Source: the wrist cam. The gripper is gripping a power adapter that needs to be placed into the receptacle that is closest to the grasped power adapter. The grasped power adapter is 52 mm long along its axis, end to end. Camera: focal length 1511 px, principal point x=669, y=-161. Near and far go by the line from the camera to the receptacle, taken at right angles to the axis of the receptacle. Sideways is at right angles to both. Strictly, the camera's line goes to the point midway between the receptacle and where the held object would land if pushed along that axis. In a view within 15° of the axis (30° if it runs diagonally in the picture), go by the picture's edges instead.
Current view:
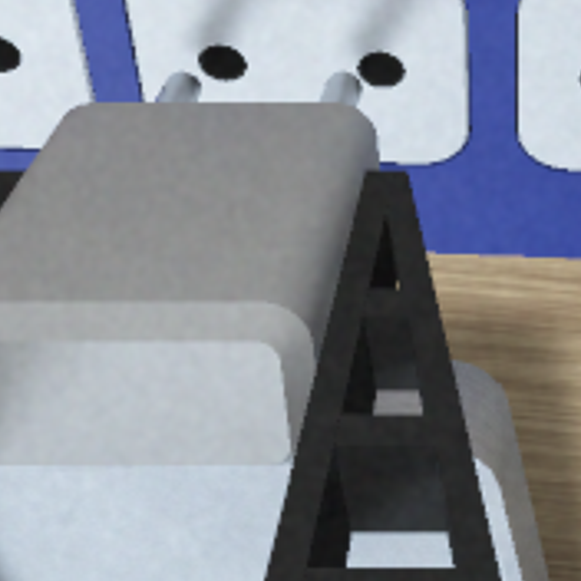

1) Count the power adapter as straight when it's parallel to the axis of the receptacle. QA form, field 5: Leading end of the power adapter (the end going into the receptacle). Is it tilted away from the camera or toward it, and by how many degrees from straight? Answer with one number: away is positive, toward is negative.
11°
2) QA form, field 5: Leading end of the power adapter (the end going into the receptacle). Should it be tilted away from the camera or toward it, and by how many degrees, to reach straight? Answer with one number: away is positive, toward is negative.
-11°
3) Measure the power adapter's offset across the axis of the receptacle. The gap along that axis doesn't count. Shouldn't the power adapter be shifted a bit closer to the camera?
Yes
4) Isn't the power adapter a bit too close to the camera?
No
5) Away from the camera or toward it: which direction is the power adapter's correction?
Toward the camera.
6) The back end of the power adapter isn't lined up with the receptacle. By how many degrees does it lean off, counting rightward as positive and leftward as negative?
-4°
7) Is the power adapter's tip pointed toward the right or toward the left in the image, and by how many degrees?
Toward the right, 4°
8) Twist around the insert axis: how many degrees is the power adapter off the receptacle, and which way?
3°, counterclockwise
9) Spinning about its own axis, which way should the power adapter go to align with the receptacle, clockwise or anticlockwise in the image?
It should go clockwise.
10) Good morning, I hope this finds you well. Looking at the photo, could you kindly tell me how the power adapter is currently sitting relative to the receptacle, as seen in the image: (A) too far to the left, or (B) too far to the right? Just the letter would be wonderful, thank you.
A
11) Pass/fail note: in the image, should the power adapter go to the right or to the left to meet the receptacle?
To the right
